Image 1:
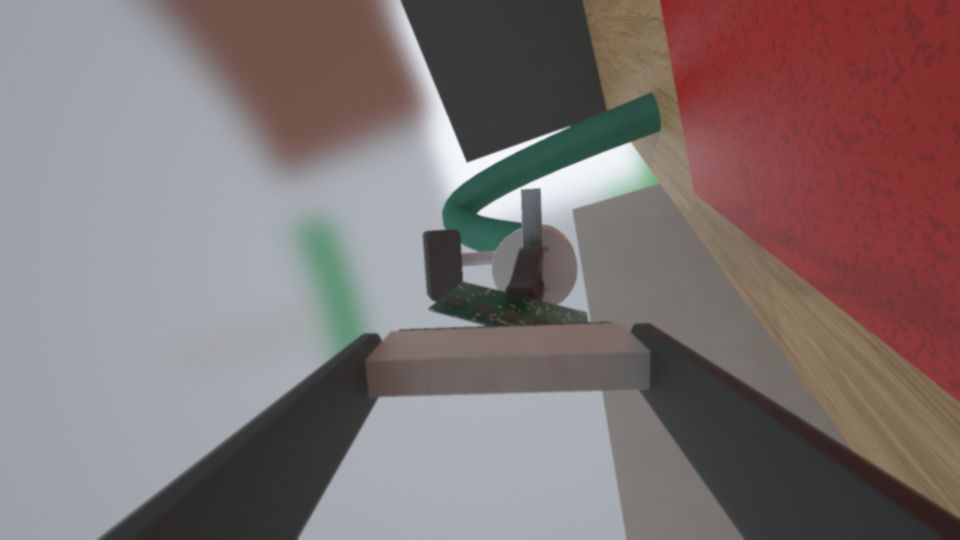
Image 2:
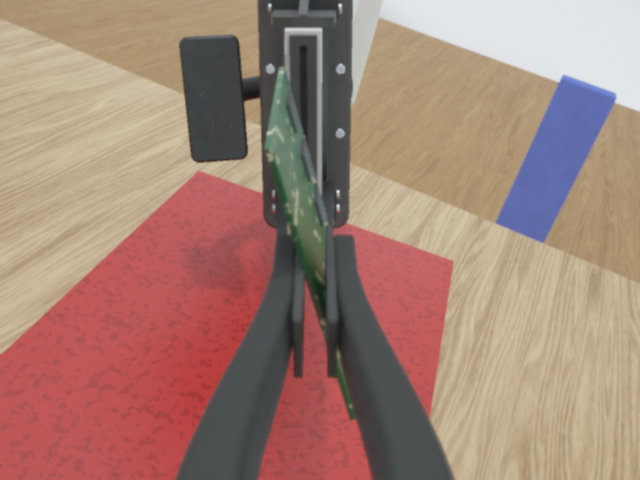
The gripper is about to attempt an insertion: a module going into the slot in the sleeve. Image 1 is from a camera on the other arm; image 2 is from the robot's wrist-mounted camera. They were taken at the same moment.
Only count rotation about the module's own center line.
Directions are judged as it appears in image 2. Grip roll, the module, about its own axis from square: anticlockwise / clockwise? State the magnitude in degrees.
Anticlockwise, 14.6°
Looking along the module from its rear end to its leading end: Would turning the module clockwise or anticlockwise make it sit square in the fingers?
Clockwise
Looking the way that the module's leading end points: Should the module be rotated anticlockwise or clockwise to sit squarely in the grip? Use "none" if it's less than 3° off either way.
Clockwise
